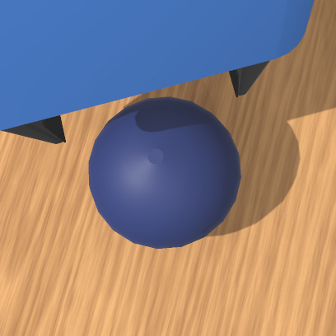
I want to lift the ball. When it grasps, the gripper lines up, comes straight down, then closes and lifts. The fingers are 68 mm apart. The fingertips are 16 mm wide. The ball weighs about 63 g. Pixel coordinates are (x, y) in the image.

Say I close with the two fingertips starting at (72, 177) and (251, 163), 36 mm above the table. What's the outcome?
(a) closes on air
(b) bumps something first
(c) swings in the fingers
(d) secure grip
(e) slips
d
